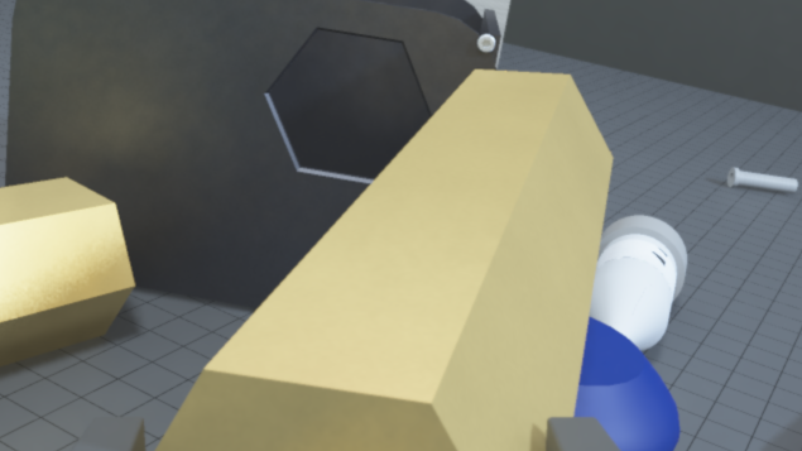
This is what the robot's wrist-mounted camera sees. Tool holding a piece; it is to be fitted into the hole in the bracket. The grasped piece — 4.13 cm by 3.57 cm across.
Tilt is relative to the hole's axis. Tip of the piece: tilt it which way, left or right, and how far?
10° to the left
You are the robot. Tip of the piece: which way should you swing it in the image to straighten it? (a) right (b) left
b
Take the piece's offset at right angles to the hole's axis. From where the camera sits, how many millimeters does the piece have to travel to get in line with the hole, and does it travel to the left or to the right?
41.3 mm, to the left
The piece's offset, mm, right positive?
41.3 mm
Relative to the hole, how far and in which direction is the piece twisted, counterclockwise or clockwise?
It's twisted 8° counterclockwise.
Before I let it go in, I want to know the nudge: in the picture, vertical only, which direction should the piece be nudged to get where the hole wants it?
Up
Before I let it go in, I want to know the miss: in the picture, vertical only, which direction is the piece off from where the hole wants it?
Down
